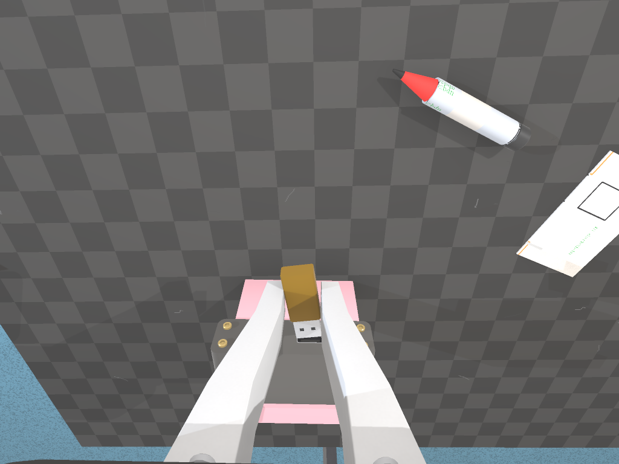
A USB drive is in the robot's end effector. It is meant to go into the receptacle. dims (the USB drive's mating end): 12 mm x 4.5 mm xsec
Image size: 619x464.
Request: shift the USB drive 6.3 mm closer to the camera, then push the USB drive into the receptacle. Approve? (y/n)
No. That move goes the wrong way. Tilt the USB drive's tail end 9° right, pivoting on its tip. Shift the USB drive 6.3 mm farther from the camera. Then slide it straight in.
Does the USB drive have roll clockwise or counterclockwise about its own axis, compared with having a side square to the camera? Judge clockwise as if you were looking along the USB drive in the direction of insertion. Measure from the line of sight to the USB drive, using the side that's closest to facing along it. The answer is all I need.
Clockwise
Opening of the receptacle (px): [310, 338]
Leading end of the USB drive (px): [309, 334]
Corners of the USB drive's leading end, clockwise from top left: [296, 331], [321, 329], [321, 336], [296, 338]
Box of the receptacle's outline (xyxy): [297, 334, 323, 342]
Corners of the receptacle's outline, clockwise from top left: [297, 334], [322, 334], [323, 342], [297, 342]
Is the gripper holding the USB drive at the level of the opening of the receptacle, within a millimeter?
No
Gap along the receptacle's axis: 9.8 mm
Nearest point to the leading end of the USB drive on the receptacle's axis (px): [310, 324]
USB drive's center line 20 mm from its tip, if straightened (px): [309, 302]
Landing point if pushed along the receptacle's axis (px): [308, 348]
